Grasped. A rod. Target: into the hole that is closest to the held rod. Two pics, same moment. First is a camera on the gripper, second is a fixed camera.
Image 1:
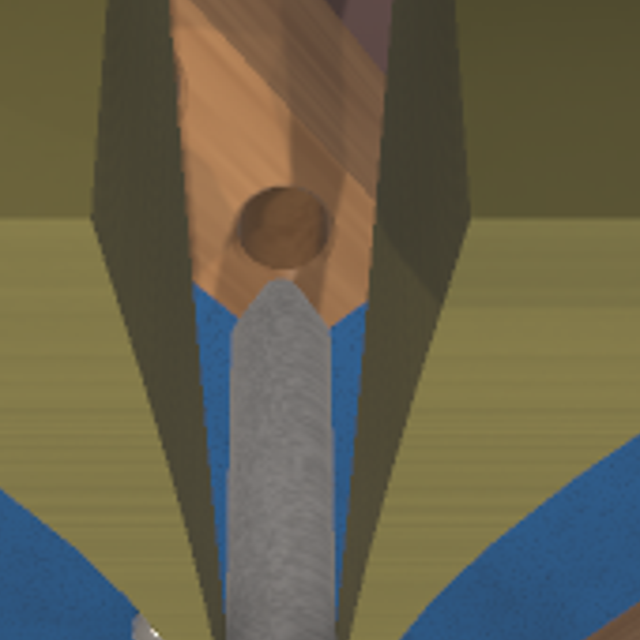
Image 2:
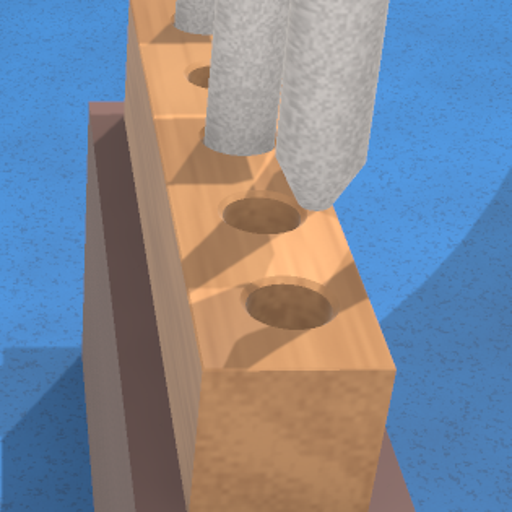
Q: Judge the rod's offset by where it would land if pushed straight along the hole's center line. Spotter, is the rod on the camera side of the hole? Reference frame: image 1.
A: Yes
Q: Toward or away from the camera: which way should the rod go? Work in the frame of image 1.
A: Away from the camera
